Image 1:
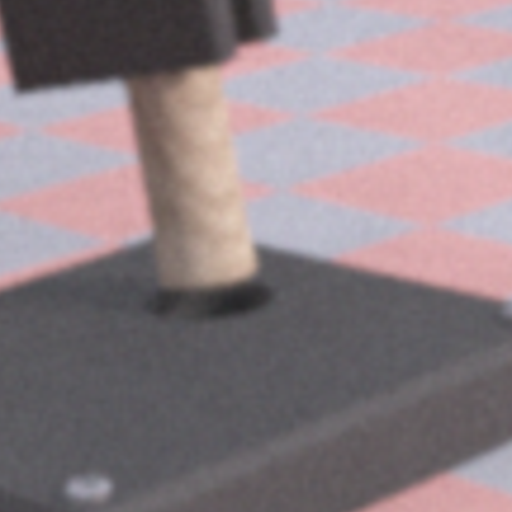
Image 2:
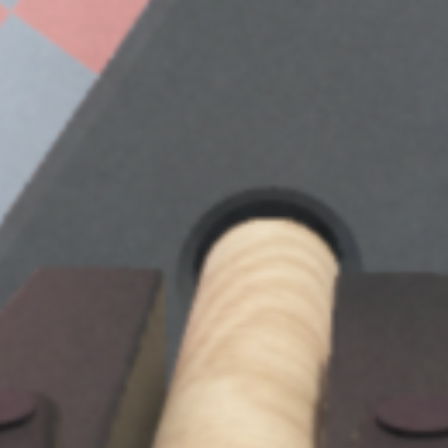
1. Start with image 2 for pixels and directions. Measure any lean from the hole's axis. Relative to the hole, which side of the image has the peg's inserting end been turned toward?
Right
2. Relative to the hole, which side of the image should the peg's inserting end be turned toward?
Left
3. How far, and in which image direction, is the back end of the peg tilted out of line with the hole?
6° to the left
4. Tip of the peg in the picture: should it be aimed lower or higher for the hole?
lower
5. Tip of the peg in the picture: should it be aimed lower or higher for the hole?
lower
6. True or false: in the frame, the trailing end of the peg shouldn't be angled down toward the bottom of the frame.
True
